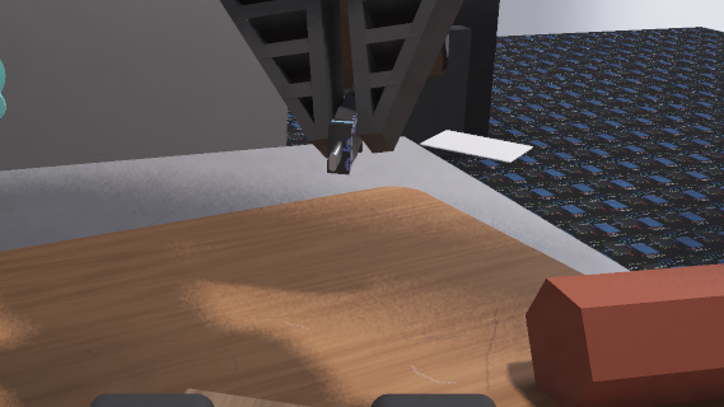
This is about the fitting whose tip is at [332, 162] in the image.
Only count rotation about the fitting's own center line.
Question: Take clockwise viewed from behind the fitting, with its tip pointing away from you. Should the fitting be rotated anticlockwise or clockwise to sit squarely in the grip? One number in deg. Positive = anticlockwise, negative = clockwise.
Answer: -11.9
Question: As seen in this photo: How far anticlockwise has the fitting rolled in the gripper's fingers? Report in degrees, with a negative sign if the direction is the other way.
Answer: -11.9
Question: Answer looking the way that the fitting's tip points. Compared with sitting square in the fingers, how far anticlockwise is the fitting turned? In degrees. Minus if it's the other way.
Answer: 11.9
